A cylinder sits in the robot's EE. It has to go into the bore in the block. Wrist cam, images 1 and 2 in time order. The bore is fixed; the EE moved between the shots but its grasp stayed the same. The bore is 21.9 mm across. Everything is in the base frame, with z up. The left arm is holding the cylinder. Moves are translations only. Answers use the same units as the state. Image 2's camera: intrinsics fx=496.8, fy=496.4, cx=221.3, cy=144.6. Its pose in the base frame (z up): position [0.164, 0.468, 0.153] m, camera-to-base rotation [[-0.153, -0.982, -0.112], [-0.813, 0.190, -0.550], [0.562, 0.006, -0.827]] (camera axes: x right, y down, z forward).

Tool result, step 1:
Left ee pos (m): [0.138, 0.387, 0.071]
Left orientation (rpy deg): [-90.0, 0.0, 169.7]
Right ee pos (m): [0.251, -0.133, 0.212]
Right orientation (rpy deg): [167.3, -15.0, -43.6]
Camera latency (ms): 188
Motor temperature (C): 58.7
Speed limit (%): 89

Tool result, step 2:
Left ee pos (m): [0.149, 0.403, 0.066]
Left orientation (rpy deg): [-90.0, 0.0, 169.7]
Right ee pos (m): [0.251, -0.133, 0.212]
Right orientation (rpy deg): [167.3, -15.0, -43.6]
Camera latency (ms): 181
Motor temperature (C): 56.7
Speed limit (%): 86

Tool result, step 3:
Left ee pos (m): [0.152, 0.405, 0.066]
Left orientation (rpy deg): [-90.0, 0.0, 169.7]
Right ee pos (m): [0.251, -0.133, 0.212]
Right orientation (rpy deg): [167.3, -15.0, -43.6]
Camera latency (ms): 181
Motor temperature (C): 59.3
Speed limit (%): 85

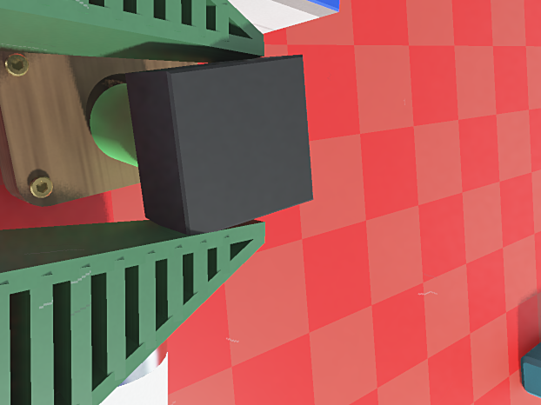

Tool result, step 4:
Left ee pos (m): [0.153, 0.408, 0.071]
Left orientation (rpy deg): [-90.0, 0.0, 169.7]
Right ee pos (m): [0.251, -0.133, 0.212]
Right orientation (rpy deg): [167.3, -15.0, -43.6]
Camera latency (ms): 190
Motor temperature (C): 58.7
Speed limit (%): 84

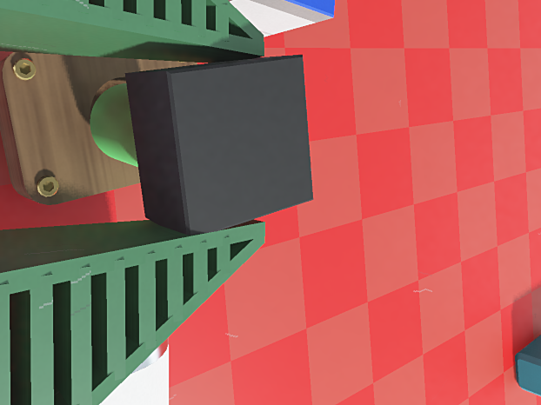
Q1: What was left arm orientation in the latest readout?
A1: [-90.0, 0.0, 169.7]

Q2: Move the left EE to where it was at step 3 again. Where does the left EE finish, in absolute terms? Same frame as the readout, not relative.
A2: [0.152, 0.405, 0.066]
